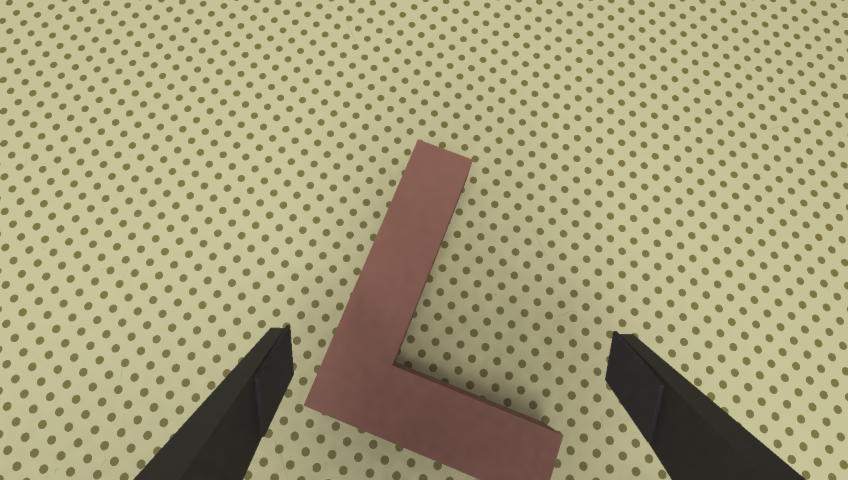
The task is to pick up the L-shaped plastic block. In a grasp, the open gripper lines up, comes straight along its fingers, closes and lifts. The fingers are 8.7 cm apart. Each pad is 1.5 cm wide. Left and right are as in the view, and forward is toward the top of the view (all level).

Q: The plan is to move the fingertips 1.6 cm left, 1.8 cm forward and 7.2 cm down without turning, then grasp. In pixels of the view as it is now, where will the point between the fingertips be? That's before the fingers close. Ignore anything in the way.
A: [401, 306]

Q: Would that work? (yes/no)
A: yes

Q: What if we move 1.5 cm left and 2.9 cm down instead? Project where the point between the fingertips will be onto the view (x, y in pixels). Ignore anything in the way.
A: [399, 349]
